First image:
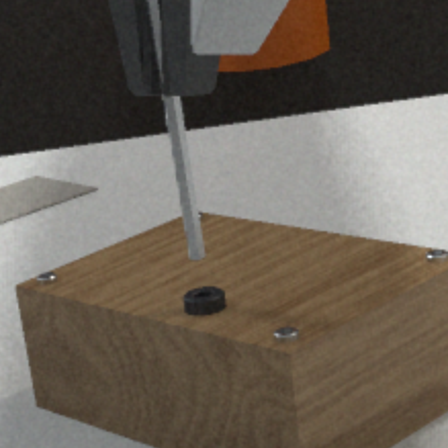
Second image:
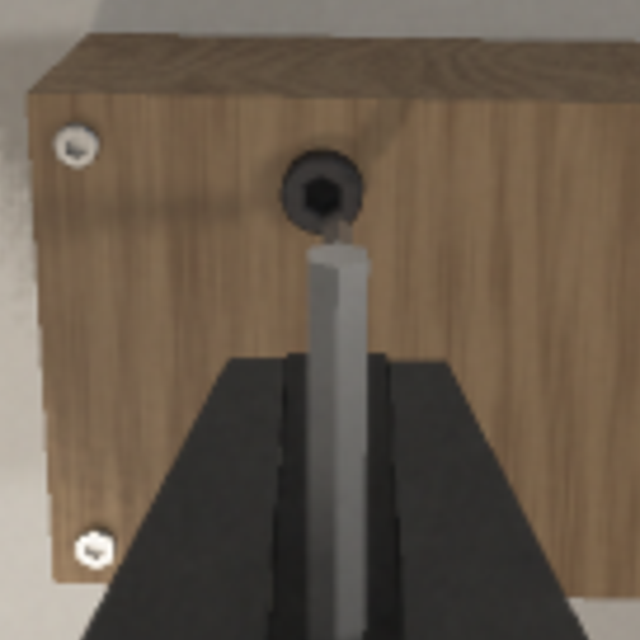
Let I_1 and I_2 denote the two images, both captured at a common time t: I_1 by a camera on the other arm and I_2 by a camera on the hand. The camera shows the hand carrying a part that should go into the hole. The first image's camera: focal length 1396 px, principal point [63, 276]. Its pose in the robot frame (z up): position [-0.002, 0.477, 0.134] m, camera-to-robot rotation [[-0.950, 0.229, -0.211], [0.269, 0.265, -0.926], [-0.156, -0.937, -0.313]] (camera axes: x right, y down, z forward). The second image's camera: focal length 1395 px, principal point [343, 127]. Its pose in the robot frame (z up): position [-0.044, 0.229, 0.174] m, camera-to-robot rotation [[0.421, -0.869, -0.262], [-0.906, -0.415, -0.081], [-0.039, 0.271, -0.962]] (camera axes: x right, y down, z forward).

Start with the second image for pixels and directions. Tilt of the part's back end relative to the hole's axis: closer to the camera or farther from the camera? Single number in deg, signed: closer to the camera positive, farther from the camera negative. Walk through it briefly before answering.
Leading end at [338, 234]
50 mm back along its center line: [336, 494]
If it were straight, that would be at [306, 494]
The difference has a component of 3.8 px closer to the camera
At about 13.36 px/mm, that's 3.8 / 13.36 = 0.3 mm
Its back end leans asin(0.3 / 50) = 0° that way
Final answer: 0
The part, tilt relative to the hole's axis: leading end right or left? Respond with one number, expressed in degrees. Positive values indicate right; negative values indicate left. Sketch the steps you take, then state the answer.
Leading end at [338, 234]
50 mm back along its center line: [336, 494]
If it were straight, that would be at [306, 494]
The difference has a component of 29.6 px right
At about 15.02 px/mm, that's 29.6 / 15.02 = 2.0 mm
Its back end leans asin(2.0 / 50) = 2° that way, so its leading end points left
Final answer: -2
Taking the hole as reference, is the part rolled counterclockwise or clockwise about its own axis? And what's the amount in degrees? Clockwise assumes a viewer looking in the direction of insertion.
Can't tell exactly from this view: probably between 26 degrees clockwise and 8 degrees counterclockwise. I'd look again from closer, or from another side.
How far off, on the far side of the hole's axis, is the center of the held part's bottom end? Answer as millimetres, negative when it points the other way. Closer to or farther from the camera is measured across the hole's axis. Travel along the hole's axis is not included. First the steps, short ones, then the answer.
The second image: leading end at [338, 234], hole at [321, 197]
The first image: leading end at [197, 258], hole at [203, 293]
Let g be the gap along the axis, d the offset away from the second image's camera, and s the offset to the right in the second image
s ≈ 2.2 mm
In the second image it looks 3.4 mm out along the axis: 0.32 g + 0.95 d - 0.02 s = 3.4
In the first image it looks 7.4 mm out along the axis: 0.94 g + 0.2 d + 0.27 s = 7.4
Solving: g = 7.0 mm, d = 1.3 mm
Final answer: 1.3
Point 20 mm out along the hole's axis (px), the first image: [191, 201]
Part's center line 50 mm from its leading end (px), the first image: [158, 20]
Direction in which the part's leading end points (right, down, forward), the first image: [0.18, 0.94, 0.28]
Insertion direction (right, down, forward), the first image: [0.16, 0.94, 0.31]
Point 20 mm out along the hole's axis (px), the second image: [309, 267]
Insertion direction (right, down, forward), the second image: [0.04, -0.27, 0.96]
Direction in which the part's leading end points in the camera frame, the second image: [0.00, -0.27, 0.96]
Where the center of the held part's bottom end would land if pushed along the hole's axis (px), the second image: [340, 212]
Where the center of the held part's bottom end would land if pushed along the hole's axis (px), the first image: [201, 289]
